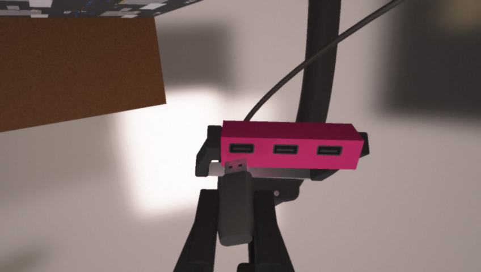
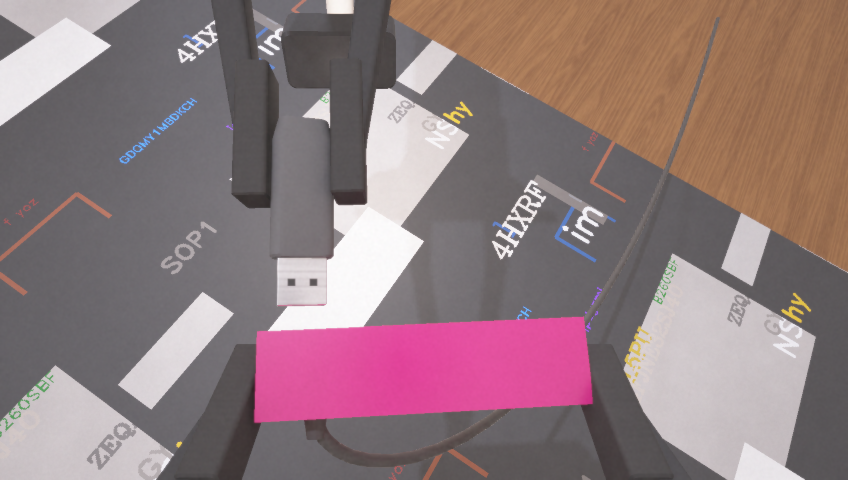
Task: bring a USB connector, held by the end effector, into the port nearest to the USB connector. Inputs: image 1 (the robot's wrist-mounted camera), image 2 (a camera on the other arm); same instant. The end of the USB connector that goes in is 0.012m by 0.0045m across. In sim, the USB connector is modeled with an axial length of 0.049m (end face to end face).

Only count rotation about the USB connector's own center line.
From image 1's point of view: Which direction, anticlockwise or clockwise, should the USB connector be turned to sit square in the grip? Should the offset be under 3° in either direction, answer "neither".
clockwise
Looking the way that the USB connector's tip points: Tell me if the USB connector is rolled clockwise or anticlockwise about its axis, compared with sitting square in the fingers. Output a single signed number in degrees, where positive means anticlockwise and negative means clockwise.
+15
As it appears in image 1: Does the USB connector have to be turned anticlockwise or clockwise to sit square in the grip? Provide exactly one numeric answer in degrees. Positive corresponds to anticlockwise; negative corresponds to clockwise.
-15
